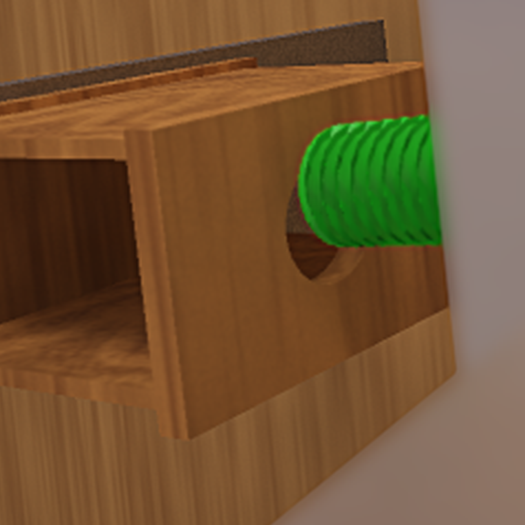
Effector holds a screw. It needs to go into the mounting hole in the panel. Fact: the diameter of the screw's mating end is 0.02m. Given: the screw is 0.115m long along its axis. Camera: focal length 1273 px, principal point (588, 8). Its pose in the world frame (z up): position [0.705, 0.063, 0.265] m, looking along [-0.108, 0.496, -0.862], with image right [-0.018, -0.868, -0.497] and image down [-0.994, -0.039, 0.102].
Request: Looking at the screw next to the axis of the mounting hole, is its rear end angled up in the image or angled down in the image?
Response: Up
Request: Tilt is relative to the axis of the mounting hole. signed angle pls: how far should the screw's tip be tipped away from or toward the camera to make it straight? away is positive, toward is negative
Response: -4°
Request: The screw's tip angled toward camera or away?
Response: away
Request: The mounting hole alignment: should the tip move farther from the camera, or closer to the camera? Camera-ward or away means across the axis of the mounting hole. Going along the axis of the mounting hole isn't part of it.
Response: Farther
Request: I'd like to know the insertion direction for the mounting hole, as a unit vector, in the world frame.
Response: [-0.09, 1.00, 0.00]
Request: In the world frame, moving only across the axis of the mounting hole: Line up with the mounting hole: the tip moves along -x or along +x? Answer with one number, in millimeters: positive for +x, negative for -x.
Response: -6.2
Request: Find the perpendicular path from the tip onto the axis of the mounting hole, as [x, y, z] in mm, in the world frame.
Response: [-6.2, -0.6, -2.3]
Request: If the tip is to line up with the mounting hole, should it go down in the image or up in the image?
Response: Down
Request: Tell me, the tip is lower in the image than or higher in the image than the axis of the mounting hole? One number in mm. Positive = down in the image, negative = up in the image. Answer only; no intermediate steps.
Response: -5.5
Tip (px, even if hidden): (340, 185)
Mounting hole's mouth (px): (330, 219)
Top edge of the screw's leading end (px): (342, 129)
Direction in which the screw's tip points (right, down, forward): [-0.83, 0.12, 0.54]
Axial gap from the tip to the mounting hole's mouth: 5.1 mm
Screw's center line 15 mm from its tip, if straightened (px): (415, 187)
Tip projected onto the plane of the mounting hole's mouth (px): (316, 185)
